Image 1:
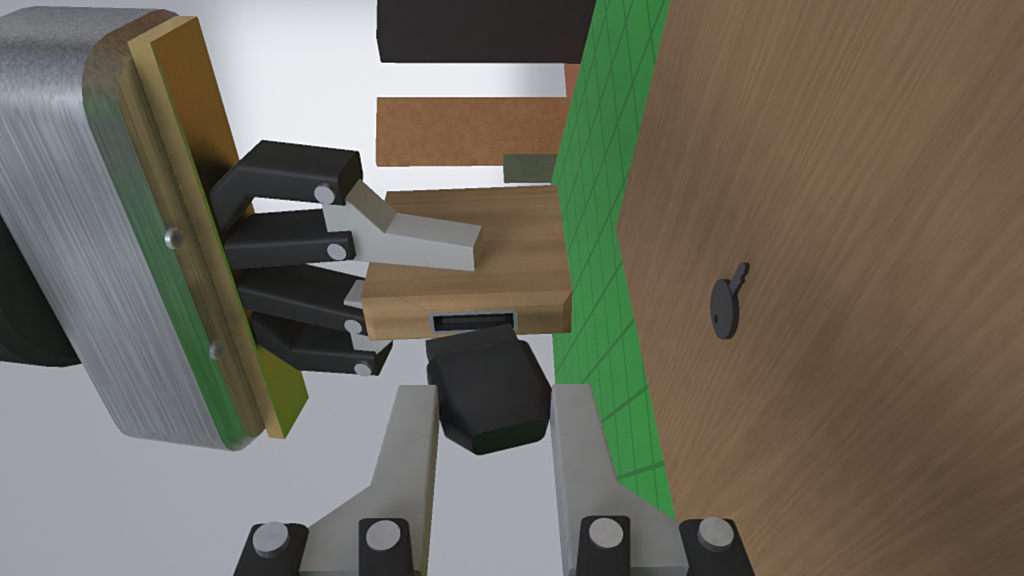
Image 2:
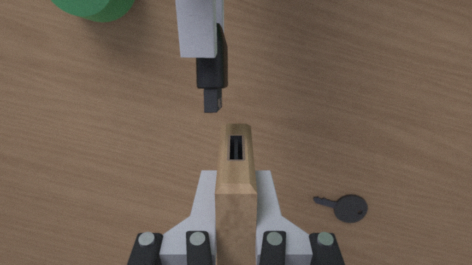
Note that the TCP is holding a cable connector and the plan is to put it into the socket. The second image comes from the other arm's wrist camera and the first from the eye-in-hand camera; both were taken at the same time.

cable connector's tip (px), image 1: (468, 339)
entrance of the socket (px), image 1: (473, 322)
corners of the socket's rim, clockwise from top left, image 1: (432, 315), (513, 312), (514, 328), (434, 331)
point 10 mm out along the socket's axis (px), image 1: (472, 352)
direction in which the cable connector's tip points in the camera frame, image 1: [-0.30, -0.56, 0.77]
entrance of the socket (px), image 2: (236, 146)
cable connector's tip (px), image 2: (213, 110)
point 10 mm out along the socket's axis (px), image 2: (236, 121)
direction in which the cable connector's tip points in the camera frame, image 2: [0.01, 0.99, 0.17]
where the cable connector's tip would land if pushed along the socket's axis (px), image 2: (215, 147)
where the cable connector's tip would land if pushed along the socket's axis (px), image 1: (470, 295)
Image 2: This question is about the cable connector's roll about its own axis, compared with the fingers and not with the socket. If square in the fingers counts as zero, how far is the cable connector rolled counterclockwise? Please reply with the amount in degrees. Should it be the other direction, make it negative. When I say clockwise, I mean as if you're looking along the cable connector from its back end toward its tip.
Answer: 0
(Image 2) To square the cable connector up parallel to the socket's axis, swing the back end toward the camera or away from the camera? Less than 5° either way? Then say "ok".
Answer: toward
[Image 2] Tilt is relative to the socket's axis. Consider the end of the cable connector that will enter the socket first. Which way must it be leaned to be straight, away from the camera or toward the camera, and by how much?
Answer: Away from the camera, 17°
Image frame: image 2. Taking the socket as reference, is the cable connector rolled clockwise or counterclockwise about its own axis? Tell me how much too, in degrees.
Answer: clockwise, 3°
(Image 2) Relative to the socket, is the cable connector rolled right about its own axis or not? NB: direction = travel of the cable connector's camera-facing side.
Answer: no
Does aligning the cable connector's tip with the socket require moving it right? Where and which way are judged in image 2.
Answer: yes
